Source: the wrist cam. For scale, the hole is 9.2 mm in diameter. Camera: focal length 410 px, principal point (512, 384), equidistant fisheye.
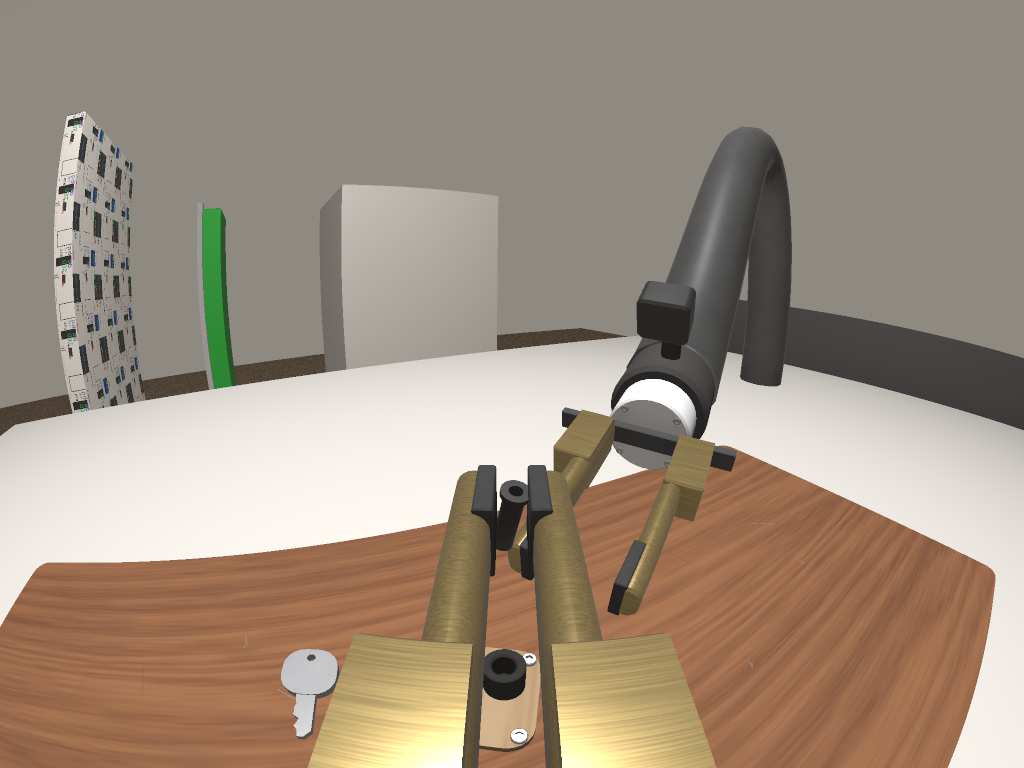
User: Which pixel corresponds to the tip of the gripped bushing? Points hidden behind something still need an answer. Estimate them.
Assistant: (502, 543)
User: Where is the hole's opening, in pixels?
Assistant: (504, 664)
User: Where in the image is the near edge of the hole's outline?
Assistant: (504, 674)
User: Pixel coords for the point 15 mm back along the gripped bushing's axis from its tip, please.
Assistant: (509, 515)
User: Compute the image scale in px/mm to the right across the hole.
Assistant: 2.7
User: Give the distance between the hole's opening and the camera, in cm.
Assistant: 16.5 cm
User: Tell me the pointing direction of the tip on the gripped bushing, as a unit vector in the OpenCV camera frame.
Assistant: [-0.17, 0.86, 0.48]
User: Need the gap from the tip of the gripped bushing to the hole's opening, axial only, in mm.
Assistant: 43.4 mm
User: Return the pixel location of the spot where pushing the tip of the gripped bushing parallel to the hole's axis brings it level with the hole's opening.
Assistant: (502, 622)
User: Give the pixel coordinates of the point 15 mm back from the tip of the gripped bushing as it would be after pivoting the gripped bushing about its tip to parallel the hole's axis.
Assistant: (502, 508)
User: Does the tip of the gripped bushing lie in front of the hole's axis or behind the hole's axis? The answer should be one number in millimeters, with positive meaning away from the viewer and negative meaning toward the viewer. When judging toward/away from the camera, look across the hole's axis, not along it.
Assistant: 22.8
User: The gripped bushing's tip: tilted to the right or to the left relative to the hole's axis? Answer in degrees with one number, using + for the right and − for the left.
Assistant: -9
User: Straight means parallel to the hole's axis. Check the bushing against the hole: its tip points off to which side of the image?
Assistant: Left
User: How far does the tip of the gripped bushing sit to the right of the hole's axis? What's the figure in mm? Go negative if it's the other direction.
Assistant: -0.6
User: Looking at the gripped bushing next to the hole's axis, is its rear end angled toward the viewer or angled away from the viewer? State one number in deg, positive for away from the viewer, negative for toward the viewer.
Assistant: -14
